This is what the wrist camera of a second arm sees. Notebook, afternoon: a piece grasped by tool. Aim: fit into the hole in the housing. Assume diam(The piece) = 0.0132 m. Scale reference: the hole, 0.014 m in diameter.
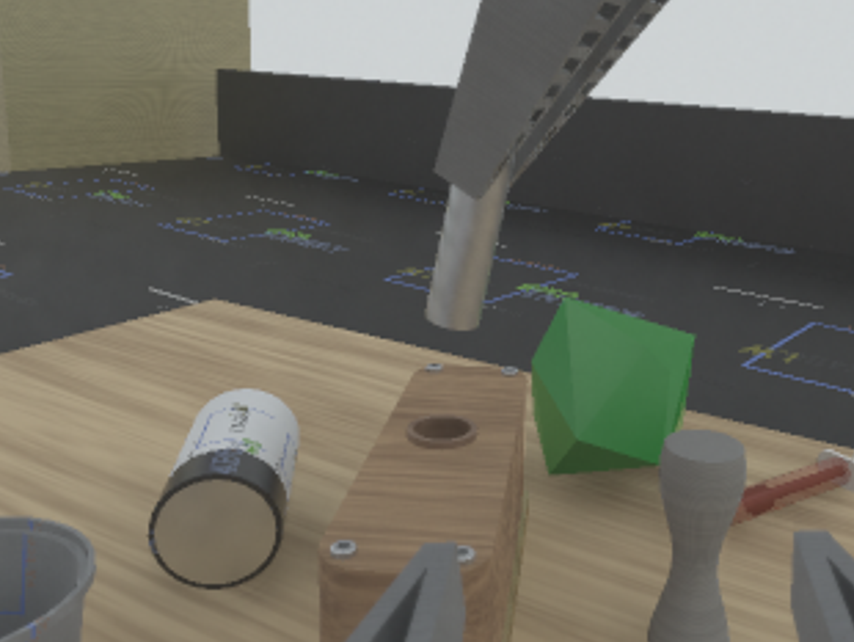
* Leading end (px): (452, 319)
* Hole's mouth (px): (442, 427)
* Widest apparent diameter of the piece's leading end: 55 px
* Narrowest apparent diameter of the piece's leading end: 19 px
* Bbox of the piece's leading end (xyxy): [425, 308, 478, 330]
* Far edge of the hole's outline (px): (442, 416)
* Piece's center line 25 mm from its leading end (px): (472, 221)
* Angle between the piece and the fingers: 18°
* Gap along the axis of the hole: 2.69 cm
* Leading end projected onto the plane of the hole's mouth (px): (450, 422)
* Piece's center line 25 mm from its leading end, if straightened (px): (453, 218)
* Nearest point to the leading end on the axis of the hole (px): (443, 322)
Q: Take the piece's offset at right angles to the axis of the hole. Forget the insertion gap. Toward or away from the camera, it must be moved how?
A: Toward the camera
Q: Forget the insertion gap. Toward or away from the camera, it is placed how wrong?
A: Too far away from the camera
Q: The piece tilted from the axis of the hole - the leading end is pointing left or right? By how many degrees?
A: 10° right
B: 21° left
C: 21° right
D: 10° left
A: D
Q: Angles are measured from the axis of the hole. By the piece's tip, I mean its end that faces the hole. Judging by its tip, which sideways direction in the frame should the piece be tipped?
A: Right
